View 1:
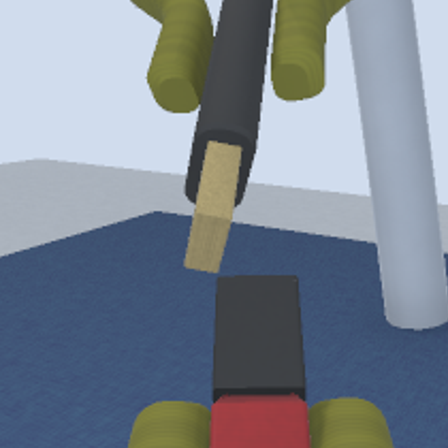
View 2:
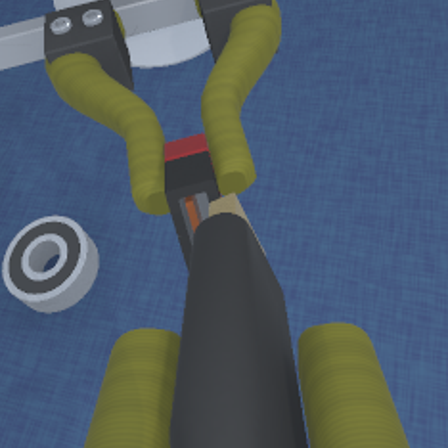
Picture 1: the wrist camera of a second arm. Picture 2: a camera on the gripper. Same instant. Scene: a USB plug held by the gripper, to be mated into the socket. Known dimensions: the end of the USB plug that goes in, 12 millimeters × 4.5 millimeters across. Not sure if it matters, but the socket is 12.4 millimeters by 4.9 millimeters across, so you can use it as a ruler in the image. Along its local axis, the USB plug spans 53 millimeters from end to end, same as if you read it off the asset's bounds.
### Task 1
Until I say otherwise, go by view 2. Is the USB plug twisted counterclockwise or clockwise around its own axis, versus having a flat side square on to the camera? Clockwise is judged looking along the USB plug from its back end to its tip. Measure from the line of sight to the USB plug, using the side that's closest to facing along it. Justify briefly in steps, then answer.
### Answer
Across its tip, its midline runs from (224, 234) to (250, 223)
Square to the camera, that would run from (223, 229) to (251, 228)
So it's rolled about 23° counterclockwise
Answer: Counterclockwise

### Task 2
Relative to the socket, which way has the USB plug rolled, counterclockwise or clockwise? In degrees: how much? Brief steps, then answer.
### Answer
Across its tip, its midline runs from (224, 234) to (250, 223)
Matched to the socket, that would run from (223, 231) to (251, 225)
So it's rolled about 12° counterclockwise
Answer: Counterclockwise, 12°

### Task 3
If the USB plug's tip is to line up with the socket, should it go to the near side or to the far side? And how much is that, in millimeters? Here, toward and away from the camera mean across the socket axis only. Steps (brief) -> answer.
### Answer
View 2: tip at (237, 228), socket at (201, 226)
View 1: tip at (206, 244), socket at (258, 320)
Let g be the gap along the axis, d the offset away from view 2's camera, and s the offset to the right in view 2
s ≈ 5.9 mm
In view 2 it looks 1.2 mm out along the axis: 0.49 g + 0.87 d - 0.05 s = 1.2
In view 1 it looks 9.1 mm out along the axis: 0.82 g - 0.57 d - 0.04 s = 9.1
Solving: g = 9.0 mm, d = -3.4 mm
Answer: Far side, 3.4 mm

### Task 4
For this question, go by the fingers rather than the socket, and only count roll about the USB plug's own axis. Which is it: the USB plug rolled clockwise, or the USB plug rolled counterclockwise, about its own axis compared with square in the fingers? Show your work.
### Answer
Across its tip, its midline runs from (224, 234) to (250, 223)
Square in the fingers, that would run from (223, 229) to (251, 228)
So it's rolled about 23° counterclockwise
Answer: Counterclockwise

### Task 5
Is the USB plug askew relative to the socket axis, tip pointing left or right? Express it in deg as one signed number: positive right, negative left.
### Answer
6

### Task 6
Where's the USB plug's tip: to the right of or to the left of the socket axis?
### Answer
Right

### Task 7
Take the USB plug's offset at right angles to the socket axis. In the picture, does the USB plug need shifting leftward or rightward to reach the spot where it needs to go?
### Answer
It needs shifting leftward.

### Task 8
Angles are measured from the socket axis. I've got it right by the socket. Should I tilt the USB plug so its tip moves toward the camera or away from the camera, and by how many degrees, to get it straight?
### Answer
Tip toward the camera, 4°

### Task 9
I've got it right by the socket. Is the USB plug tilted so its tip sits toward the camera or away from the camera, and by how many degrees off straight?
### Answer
Tip away from the camera, 4°
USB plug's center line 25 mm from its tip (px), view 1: (229, 108)
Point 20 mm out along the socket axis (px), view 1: (255, 197)
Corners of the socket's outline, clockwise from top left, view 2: (178, 199), (205, 191), (223, 252), (196, 260)
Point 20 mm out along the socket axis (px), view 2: (210, 296)
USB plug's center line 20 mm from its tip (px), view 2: (240, 300)
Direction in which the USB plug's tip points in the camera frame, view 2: [0.00, -0.20, 0.98]
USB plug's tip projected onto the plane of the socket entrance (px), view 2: (231, 202)
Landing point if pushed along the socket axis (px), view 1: (203, 305)

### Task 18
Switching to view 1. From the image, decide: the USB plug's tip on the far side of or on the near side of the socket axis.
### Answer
Near side

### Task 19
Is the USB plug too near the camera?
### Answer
Yes

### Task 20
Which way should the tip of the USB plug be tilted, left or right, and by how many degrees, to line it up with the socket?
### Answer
Right, 5 degrees

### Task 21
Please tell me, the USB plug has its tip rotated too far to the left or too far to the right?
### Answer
Too far to the left.
